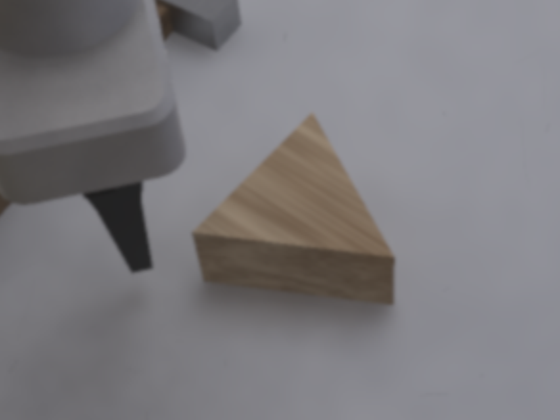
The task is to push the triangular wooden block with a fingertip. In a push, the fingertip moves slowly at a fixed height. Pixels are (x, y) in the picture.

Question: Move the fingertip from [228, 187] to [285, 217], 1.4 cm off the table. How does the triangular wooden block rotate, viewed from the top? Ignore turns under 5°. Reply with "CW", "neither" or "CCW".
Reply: neither
